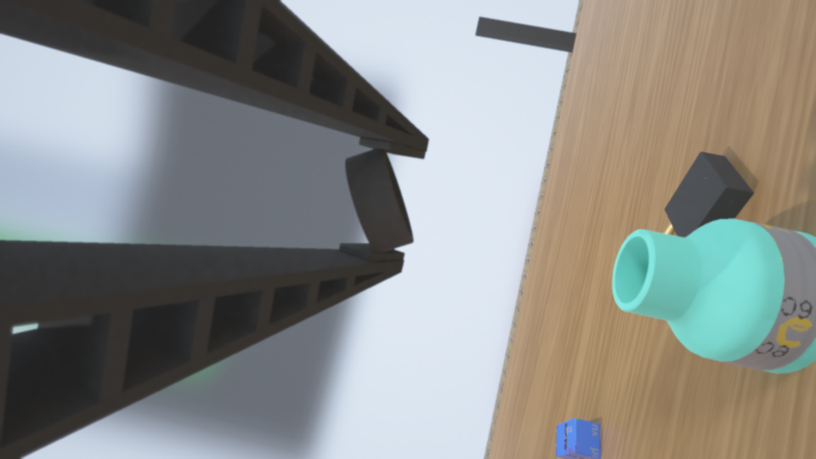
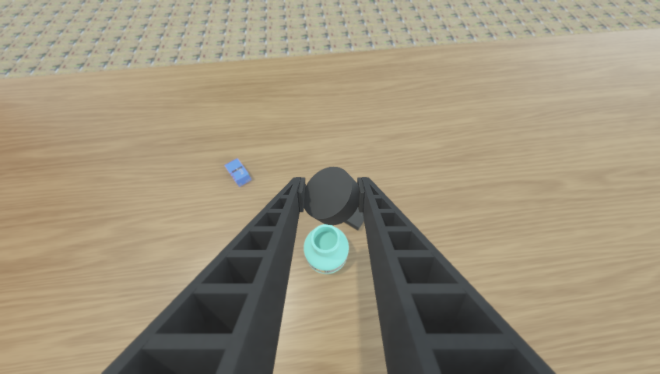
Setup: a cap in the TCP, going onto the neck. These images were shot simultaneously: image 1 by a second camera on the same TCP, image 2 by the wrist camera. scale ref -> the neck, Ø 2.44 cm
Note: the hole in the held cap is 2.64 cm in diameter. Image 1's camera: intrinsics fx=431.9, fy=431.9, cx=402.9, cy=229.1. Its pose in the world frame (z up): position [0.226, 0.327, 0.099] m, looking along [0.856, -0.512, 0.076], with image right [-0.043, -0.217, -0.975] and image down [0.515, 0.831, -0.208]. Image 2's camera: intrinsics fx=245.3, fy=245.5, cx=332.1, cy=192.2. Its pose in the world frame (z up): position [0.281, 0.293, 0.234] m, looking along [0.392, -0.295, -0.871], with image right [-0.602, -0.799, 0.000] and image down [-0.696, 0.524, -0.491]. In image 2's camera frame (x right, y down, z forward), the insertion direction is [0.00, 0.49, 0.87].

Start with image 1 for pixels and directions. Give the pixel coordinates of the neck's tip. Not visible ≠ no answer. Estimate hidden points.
(630, 269)
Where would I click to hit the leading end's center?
(398, 194)
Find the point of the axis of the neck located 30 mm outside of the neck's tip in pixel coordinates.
(528, 248)
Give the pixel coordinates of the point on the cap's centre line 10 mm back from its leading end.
(367, 205)
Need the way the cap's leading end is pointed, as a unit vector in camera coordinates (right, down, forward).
[0.95, -0.30, -0.09]
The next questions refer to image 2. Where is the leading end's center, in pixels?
(336, 199)
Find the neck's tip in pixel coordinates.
(325, 238)
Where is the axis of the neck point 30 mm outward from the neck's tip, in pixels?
(324, 224)
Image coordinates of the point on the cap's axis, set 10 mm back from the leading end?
(327, 192)
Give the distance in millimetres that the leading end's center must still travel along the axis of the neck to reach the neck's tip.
70.8 mm
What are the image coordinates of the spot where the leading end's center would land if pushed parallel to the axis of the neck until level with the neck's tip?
(335, 240)
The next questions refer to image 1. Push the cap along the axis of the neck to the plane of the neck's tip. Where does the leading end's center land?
(640, 244)
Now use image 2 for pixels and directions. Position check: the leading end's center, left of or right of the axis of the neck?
right
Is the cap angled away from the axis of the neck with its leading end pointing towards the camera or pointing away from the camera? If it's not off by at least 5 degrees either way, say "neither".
neither
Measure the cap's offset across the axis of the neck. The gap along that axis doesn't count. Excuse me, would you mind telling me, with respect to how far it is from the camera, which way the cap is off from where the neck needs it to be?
Too near the camera
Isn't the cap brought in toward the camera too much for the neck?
Yes
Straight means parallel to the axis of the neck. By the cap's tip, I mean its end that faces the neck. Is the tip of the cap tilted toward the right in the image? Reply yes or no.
yes
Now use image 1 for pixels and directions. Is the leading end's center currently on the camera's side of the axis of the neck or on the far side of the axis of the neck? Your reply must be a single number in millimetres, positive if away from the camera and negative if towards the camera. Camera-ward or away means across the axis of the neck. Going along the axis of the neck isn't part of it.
-2.5
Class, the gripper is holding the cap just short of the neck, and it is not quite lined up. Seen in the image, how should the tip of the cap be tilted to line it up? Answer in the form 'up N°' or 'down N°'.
down 29°
